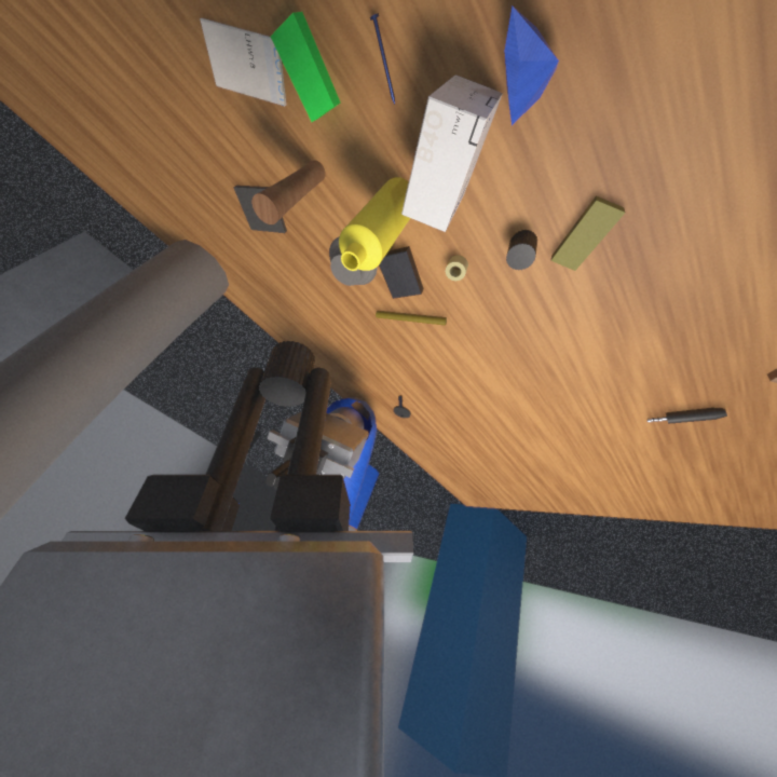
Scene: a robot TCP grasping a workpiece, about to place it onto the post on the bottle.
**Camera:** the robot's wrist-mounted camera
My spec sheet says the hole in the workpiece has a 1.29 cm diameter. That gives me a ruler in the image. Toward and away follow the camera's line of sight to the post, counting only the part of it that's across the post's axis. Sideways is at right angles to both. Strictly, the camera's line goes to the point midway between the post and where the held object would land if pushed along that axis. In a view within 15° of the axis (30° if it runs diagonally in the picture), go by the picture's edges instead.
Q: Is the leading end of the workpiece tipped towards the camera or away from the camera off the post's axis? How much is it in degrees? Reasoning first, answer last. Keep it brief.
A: Leading end at (293, 356)
10 mm back along its center line: (288, 374)
If it were straight, that would be at (281, 374)
The difference has a component of 3.0 px towards the camera
At about 1.15 px/mm, that's 3.0 / 1.15 = 2.6 mm
Its back end leans asin(2.6 / 10) = 15° that way, so its leading end points away from the camera
Final answer: away, 15°

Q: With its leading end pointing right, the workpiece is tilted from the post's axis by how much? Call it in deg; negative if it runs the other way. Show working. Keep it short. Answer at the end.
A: Leading end at (293, 356)
10 mm back along its center line: (288, 374)
If it were straight, that would be at (281, 374)
The difference has a component of 6.0 px right
At about 2.59 px/mm, that's 6.0 / 2.59 = 2.3 mm
Its back end leans asin(2.3 / 10) = 13° that way, so its leading end points left
Final answer: -13
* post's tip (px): (350, 261)
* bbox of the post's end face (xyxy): [340, 251, 359, 270]
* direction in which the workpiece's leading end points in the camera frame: [0.00, -0.76, 0.65]
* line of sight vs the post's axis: 40°
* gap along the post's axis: 71.2 mm
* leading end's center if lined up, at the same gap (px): (280, 349)
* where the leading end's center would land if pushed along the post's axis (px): (360, 267)
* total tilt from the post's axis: 20°
